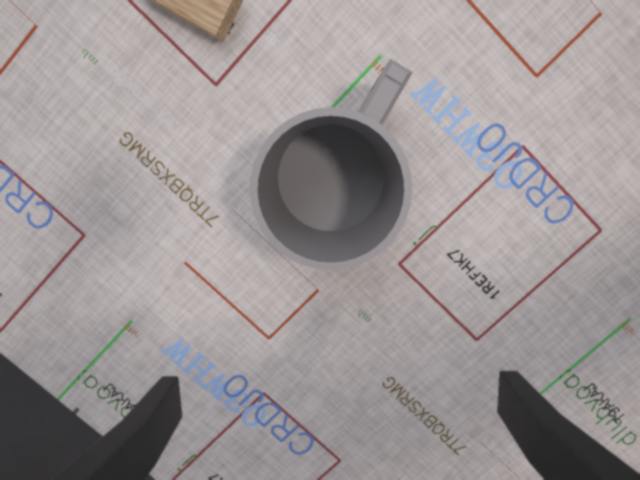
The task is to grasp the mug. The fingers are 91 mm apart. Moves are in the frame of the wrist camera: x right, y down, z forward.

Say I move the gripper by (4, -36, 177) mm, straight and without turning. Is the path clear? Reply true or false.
false

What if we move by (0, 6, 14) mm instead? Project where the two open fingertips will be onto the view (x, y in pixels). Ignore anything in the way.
(194, 400) and (480, 396)

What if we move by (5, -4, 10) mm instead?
(205, 373) and (500, 368)

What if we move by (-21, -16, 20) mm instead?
(137, 330) and (411, 324)

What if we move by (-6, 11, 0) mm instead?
(158, 435) and (475, 431)
